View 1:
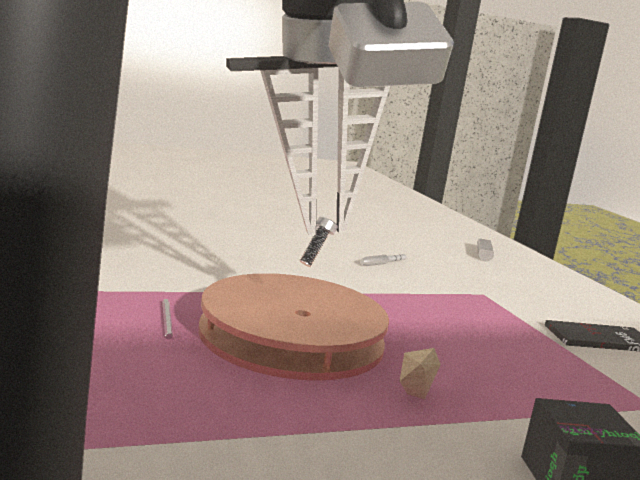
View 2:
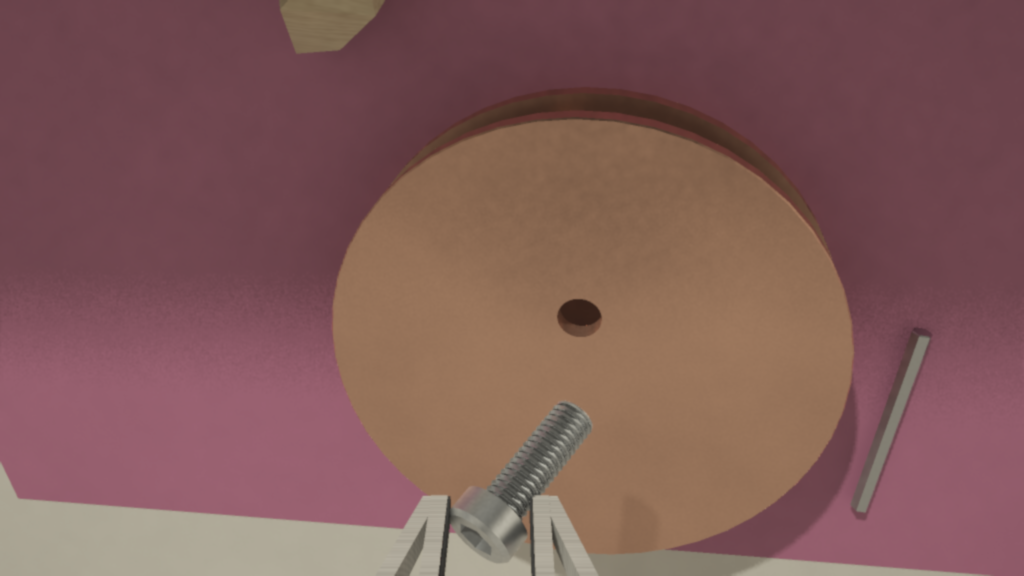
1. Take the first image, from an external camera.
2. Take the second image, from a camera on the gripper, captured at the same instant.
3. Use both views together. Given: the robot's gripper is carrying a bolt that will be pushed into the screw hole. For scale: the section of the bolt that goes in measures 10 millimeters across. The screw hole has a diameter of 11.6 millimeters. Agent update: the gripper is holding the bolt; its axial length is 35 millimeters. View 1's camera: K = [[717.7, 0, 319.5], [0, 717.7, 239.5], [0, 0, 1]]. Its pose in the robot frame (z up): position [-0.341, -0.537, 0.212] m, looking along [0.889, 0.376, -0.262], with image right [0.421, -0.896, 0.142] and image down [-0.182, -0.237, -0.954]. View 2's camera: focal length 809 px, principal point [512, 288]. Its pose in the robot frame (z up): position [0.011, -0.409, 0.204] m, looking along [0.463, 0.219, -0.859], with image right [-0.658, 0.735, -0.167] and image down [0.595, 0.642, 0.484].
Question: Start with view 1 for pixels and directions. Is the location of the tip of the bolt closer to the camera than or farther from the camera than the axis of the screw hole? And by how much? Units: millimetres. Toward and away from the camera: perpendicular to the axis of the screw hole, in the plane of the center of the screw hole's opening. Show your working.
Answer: View 1: tip at [304, 264], screw hole at [302, 313]
View 2: tip at [575, 415], screw hole at [579, 318]
Let g be the gap along the axis, d the offset away from view 1's camera, and s the offset to the right in view 1
s ≈ -3.5 mm
In view 1 it looks 34.3 mm out along the axis: 0.93 g + 0.36 d = 34.3
In view 2 it looks 21.4 mm out along the axis: 0.52 g + 0.83 d - 0.17 s = 21.4
Solving: g = 35.9 mm, d = 2.6 mm
Answer: farther, 2.6 mm

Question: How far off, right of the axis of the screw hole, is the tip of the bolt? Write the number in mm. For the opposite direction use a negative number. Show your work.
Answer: Tip at [304, 264], screw hole at [302, 313]
Gap along the axis ≈ 35.9 mm
Pushed straight in, it lands at [298, 311]
Its miss has a component of 4.9 px left
Scale that way ≈ 1.4 px/mm
Offset = 4.9 / 1.4 = 3.5 mm
Answer: -3.5

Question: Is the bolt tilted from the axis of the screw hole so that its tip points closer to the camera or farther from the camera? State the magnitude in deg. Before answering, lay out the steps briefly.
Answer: If it were straight, the bolt would be seen about 73° from end-on
It's seen about 98° from end-on
Its back end leans 98 - 73 = 25° farther from the camera, so its tip points closer to the camera
Answer: closer, 25°

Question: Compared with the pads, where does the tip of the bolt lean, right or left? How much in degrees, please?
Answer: left, 37°

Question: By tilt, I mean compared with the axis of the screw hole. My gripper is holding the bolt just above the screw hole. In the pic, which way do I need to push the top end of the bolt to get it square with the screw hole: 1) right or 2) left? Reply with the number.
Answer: 2

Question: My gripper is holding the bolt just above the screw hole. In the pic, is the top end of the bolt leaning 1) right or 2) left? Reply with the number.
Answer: 1
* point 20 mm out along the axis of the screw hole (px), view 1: [306, 287]
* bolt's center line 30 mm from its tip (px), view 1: [325, 227]
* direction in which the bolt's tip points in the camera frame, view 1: [-0.48, 0.86, -0.18]
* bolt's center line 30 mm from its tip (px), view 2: [492, 518]
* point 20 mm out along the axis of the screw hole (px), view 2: [571, 361]
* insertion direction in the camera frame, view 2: [0.17, -0.48, 0.86]
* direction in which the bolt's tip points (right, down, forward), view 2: [0.60, -0.61, 0.52]
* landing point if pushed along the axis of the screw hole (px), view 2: [589, 330]
